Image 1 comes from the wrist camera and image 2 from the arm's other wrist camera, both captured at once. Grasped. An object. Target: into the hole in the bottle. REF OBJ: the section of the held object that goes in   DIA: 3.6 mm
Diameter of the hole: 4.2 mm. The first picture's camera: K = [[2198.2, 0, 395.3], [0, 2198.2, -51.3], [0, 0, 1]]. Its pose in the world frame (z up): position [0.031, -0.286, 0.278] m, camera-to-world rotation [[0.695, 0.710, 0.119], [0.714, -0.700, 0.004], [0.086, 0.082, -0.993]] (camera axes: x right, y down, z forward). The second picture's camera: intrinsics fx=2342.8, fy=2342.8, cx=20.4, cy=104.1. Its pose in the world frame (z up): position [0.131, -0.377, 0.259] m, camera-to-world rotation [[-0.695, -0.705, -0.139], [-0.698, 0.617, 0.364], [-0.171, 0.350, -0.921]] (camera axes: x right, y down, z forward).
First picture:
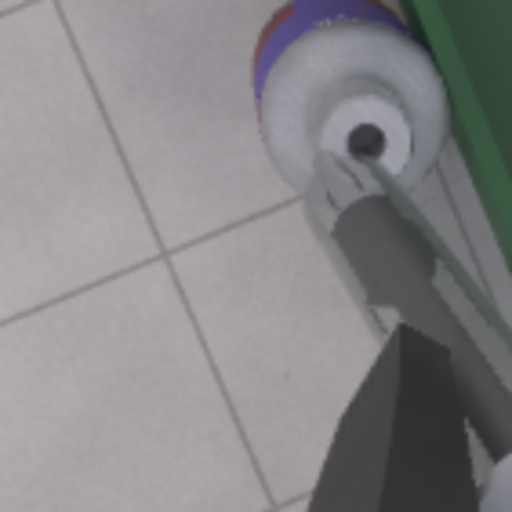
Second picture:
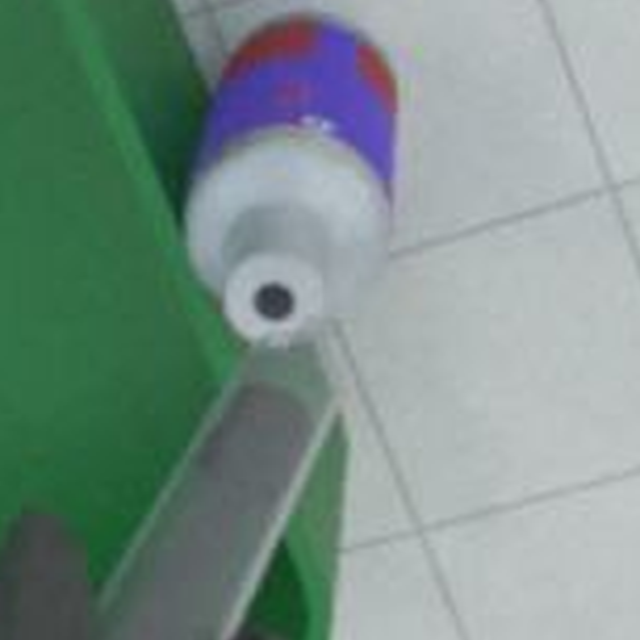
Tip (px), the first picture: (325, 164)
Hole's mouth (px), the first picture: (366, 143)
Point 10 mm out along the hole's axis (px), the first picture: (373, 160)
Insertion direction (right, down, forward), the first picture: [-0.09, -0.08, 0.99]
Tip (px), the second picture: (317, 329)
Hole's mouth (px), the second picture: (274, 302)
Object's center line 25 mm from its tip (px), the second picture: (263, 433)
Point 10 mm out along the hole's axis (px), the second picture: (266, 349)
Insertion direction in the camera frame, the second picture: [0.17, -0.35, 0.92]
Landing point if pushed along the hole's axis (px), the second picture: (321, 297)
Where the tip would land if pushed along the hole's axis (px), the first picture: (322, 151)

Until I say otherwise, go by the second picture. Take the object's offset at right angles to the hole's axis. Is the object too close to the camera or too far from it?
Too close

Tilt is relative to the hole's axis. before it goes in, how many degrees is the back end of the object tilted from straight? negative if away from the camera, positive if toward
+5°

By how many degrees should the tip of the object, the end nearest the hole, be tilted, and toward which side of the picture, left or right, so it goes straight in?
8° to the left

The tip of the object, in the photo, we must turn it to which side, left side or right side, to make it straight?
left

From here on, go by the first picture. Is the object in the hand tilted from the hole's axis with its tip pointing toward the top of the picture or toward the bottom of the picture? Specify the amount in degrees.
5° up

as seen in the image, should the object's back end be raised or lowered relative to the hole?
it should be raised.
